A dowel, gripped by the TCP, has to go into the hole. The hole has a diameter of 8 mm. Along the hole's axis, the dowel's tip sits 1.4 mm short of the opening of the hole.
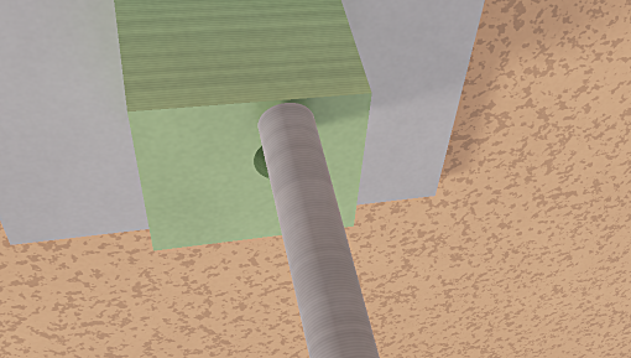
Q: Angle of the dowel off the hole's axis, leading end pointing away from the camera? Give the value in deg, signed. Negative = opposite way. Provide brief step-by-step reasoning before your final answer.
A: Leading end at (286,123)
20 mm back along its center line: (322,268)
If it were straight, that would be at (322,268)
The difference has a component of 0.4 px further from the camera
At about 5.52 px/mm, that's 0.4 / 5.52 = 0.1 mm
Its back end leans asin(0.1 / 20) = 0° that way
Final answer: 0
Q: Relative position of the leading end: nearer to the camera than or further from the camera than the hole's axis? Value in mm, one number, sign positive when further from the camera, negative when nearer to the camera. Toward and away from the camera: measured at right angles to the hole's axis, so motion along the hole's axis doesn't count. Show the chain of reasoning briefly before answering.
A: Leading end at (286,123), hole at (287,158)
Gap along the axis ≈ 1.4 mm
Pushed straight in, it lands at (284,114)
Its miss has a component of 43.6 px nearer to the camera
Scale that way ≈ 5.93 px/mm
Offset = 43.6 / 5.93 = 7.4 mm
Final answer: -7.4
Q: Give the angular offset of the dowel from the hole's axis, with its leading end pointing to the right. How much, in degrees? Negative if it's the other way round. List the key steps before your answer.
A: Leading end at (286,123)
20 mm back along its center line: (322,268)
If it were straight, that would be at (322,268)
The difference has a component of 0.4 px to the left
At about 10.12 px/mm, that's 0.4 / 10.12 = 0.0 mm
Its back end leans asin(0.0 / 20) = 0° that way
Final answer: 0
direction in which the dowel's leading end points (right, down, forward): [-0.27, -0.82, 0.50]
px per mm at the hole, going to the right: 8.4
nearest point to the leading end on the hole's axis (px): (289,167)
